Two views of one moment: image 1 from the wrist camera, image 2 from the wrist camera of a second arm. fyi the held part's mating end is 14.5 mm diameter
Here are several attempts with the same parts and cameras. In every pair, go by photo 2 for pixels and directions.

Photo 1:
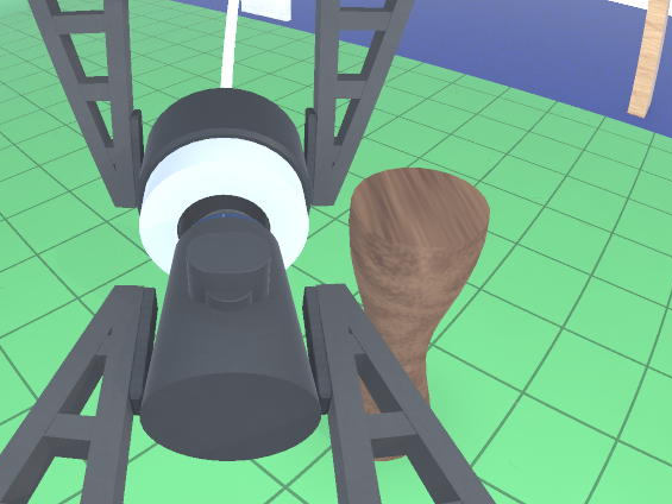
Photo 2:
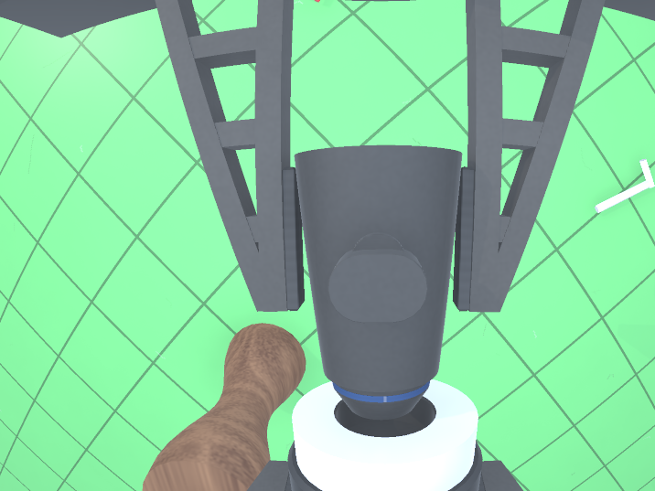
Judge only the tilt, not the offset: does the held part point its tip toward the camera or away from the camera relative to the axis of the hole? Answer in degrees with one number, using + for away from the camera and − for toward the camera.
0
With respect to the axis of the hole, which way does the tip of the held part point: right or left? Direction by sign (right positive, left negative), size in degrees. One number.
1
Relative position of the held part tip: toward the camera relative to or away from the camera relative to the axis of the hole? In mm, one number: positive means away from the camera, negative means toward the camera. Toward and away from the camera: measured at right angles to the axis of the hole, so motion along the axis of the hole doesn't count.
-1.7
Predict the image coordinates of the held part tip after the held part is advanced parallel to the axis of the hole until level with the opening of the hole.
(381, 415)
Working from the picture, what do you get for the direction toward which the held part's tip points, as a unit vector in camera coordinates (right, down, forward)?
[0.01, 0.95, 0.31]

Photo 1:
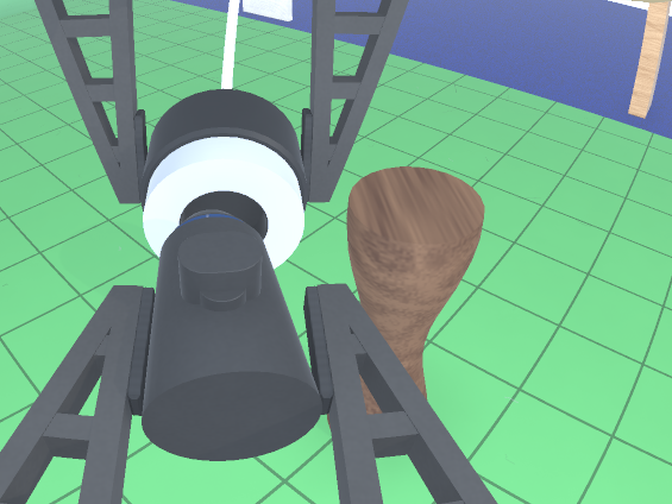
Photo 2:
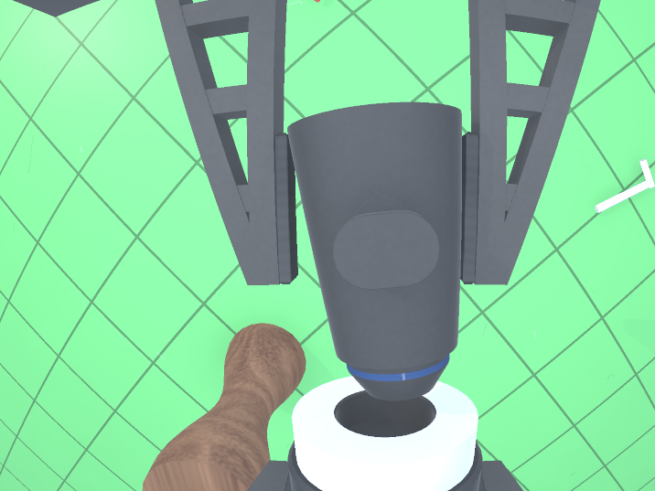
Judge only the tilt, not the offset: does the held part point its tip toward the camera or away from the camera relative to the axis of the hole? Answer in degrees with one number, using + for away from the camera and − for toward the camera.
0
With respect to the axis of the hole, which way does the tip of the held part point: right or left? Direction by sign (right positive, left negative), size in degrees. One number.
6
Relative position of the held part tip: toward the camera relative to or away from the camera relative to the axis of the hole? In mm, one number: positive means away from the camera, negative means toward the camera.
-4.0
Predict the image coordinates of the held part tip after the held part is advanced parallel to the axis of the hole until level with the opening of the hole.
(399, 423)
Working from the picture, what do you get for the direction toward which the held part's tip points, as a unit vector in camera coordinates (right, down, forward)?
[0.10, 0.95, 0.31]

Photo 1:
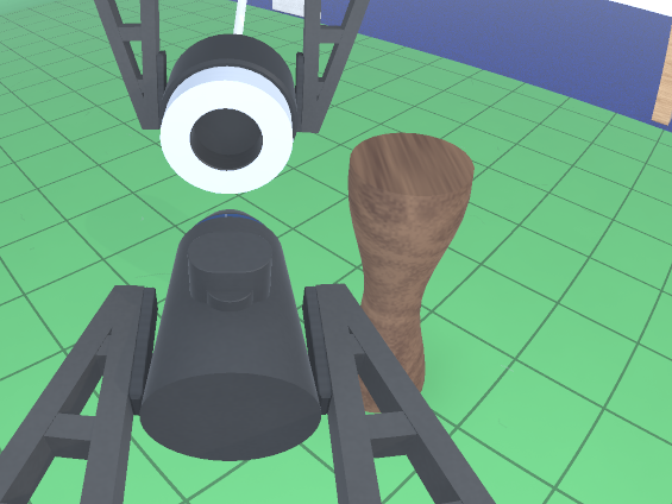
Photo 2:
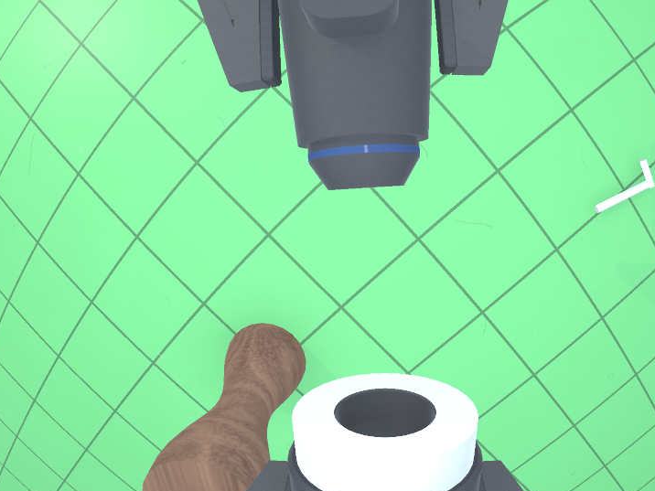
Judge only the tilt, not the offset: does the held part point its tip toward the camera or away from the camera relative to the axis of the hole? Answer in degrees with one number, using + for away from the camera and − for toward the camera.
0
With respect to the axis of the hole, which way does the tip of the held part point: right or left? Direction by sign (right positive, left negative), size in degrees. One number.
3
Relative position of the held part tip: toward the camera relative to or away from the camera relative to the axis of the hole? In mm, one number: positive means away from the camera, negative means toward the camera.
-2.9
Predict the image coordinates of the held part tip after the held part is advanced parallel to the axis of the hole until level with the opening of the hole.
(368, 419)
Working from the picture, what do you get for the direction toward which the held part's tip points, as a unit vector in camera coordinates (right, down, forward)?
[0.06, 0.95, 0.31]
